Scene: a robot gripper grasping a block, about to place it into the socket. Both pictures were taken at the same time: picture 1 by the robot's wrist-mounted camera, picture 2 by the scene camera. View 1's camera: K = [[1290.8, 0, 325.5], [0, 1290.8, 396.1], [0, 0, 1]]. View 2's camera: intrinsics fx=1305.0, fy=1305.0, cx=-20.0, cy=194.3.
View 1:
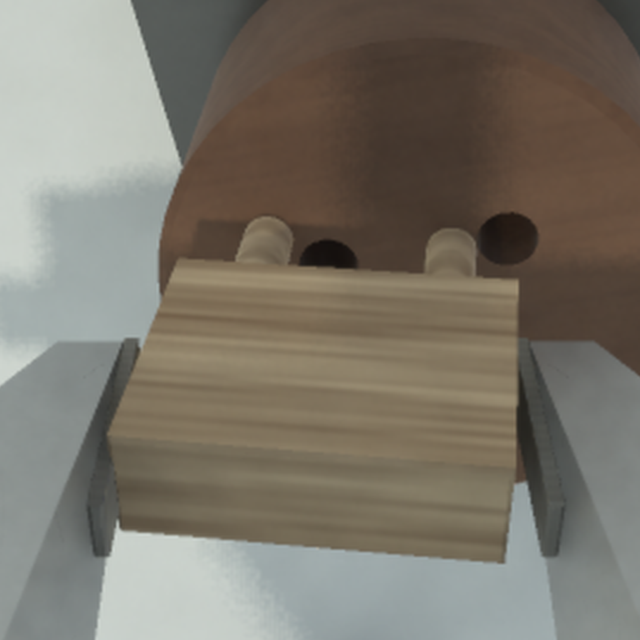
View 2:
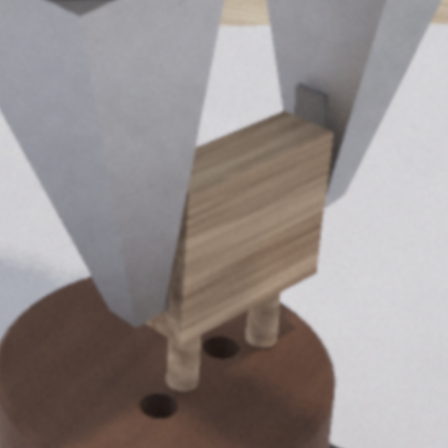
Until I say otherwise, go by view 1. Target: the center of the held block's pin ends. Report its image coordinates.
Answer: (360, 240)
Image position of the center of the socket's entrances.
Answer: (417, 252)
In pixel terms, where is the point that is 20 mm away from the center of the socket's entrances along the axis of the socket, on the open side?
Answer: (412, 364)
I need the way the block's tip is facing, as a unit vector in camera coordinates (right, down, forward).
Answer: [0.12, -0.61, 0.78]
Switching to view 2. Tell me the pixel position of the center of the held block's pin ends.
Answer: (222, 362)
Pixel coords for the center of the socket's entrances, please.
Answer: (190, 375)
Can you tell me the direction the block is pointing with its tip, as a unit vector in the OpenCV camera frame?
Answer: [0.03, 0.87, 0.49]
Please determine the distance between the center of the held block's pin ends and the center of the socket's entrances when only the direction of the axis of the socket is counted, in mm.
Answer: 1 mm
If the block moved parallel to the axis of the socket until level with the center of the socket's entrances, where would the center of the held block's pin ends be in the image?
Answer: (222, 365)
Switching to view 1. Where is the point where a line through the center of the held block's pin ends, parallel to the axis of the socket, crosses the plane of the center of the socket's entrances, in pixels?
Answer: (360, 237)
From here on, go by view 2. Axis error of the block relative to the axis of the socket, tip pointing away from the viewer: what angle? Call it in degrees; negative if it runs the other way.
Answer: -3
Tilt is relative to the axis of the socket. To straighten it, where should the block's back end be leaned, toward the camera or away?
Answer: It should be leaned toward the camera.
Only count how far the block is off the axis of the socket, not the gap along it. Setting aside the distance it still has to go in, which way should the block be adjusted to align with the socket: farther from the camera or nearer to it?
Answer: Nearer
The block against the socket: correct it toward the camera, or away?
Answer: toward the camera
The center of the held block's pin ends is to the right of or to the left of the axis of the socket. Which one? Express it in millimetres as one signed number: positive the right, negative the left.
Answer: 5
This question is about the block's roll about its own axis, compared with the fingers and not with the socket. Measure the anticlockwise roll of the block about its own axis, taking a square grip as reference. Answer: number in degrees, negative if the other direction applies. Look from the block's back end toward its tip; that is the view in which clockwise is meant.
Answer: 0
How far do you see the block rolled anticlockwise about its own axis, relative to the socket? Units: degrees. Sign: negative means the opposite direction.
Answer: -12
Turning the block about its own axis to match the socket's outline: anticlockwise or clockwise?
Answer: anticlockwise
